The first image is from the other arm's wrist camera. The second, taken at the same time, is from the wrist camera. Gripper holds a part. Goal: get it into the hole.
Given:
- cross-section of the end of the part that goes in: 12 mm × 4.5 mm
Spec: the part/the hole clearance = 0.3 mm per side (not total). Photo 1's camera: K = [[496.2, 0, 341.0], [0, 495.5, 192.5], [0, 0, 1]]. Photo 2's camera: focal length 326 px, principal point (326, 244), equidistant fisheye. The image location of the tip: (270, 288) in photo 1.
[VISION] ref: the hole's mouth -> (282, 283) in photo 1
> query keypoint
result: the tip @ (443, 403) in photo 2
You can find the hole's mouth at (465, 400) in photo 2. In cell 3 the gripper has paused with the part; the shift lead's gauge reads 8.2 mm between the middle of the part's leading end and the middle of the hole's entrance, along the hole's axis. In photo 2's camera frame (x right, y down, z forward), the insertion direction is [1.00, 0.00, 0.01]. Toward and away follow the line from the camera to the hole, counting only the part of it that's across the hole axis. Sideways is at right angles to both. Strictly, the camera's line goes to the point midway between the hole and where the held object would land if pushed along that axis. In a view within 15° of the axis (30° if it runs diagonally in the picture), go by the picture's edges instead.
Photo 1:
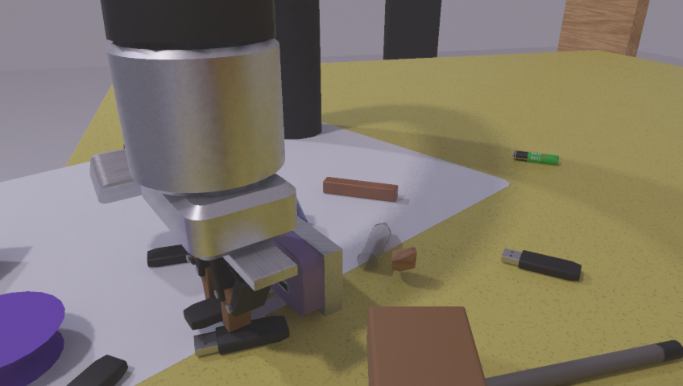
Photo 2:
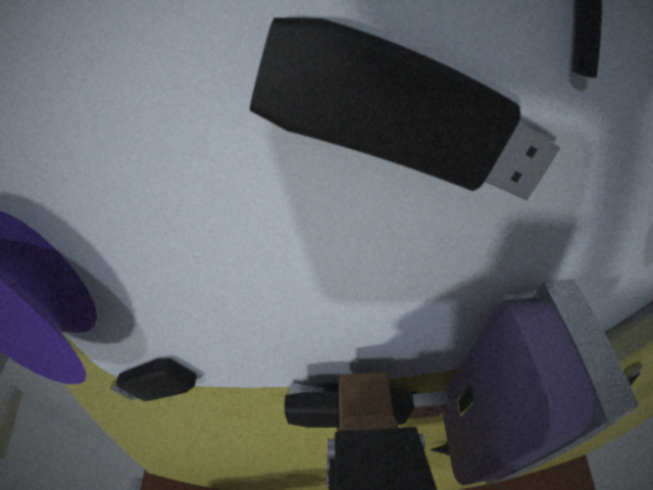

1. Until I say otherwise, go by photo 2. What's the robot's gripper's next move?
It's lined up and straight, so slide it straight in.
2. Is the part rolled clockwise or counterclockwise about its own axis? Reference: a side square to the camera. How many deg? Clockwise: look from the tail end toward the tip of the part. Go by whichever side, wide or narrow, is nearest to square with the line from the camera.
20° counterclockwise
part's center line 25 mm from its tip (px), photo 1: (231, 303)
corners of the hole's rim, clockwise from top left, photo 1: (277, 275), (287, 285), (288, 292), (277, 282)
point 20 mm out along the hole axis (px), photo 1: (252, 295)
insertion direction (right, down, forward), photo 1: [0.82, -0.24, 0.53]
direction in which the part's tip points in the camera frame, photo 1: [0.81, -0.24, 0.53]
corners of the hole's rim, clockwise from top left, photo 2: (470, 386), (474, 400), (460, 414), (457, 401)
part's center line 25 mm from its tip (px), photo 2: (367, 409)
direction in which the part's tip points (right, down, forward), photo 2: [1.00, 0.00, 0.00]
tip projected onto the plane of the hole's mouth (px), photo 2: (465, 400)
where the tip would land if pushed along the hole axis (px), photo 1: (282, 283)
